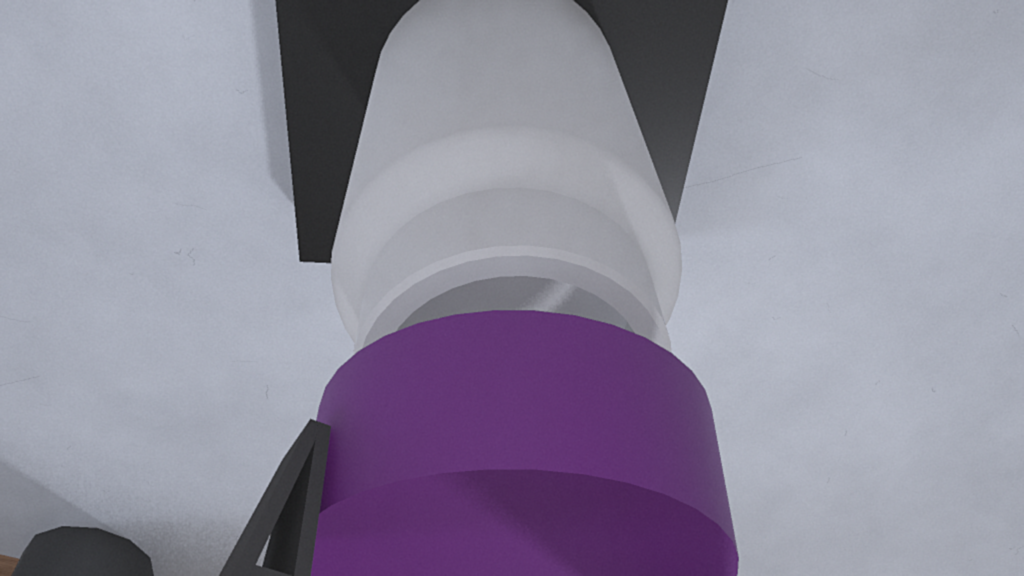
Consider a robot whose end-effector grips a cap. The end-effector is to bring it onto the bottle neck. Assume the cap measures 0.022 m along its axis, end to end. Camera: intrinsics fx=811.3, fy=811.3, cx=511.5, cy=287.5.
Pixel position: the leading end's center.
(514, 433)
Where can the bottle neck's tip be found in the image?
(513, 382)
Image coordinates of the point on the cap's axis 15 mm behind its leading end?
(514, 530)
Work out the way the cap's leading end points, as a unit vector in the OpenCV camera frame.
[0.01, -0.74, 0.67]
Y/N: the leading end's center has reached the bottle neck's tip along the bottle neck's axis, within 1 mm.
No
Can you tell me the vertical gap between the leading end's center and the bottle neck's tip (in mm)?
12.2 mm
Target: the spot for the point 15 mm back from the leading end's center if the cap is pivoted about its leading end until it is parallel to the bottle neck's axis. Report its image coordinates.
(519, 518)
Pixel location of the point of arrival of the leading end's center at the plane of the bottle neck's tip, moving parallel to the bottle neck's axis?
(511, 376)
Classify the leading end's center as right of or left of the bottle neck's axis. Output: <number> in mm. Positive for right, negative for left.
-0.2
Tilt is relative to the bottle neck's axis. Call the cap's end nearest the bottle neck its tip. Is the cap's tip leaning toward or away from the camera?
It's leaning toward the camera.
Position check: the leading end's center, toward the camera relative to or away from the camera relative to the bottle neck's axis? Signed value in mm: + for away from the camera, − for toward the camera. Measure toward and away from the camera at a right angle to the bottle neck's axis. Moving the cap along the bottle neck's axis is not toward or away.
-1.2
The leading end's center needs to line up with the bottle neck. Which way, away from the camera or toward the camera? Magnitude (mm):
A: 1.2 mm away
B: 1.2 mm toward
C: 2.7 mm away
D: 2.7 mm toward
A
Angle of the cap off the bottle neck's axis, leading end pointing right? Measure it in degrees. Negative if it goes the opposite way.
3
